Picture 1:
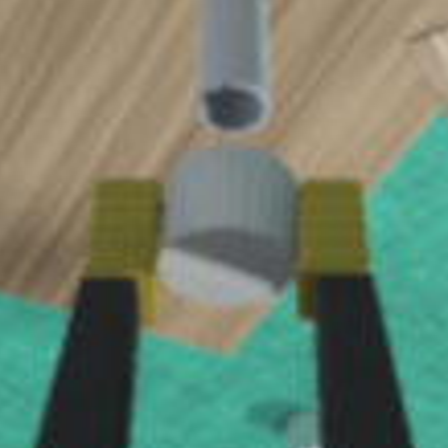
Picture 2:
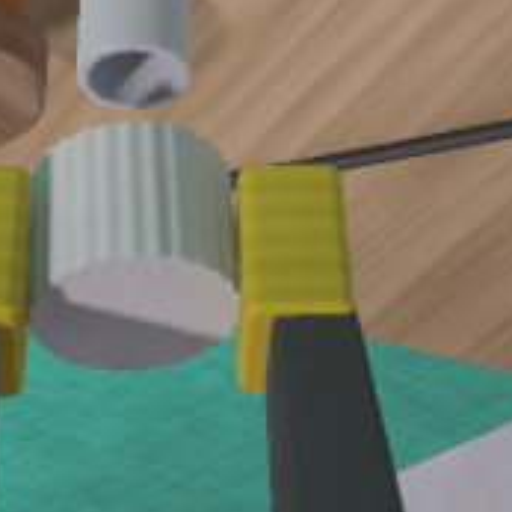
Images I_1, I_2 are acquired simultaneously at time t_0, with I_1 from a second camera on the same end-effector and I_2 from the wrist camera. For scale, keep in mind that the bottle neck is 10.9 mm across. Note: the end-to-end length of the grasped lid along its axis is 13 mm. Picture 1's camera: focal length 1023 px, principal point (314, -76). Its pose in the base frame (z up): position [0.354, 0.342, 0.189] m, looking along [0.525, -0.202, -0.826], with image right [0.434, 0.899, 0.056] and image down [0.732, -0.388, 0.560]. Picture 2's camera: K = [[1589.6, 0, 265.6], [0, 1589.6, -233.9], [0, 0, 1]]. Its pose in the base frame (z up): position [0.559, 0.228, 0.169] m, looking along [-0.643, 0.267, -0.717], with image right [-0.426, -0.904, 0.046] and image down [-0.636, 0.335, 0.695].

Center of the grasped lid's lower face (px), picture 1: (232, 185)
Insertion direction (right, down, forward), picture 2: [-0.05, -0.70, 0.72]
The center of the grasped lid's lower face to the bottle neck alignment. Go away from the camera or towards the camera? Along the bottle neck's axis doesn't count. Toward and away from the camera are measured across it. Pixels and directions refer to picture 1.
Towards
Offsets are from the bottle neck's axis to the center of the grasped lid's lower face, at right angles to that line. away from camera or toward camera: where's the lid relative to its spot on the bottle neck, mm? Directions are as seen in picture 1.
away from camera, 2 mm
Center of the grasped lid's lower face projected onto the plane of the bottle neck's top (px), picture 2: (132, 64)
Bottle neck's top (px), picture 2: (133, 78)
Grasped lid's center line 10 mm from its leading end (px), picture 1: (228, 247)
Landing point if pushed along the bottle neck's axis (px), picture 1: (233, 120)
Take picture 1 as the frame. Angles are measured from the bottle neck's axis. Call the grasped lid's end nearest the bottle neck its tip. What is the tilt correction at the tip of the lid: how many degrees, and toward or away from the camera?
4° away from the camera
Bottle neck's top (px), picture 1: (233, 109)
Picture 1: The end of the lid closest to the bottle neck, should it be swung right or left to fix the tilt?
It should be swung left.
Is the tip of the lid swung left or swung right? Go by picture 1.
It's swung right.
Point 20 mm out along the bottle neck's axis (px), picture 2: (130, 271)
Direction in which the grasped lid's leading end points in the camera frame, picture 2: [-0.10, -0.65, 0.76]
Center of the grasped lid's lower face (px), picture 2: (130, 182)
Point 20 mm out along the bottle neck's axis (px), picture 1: (231, 217)
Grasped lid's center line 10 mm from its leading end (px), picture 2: (134, 282)
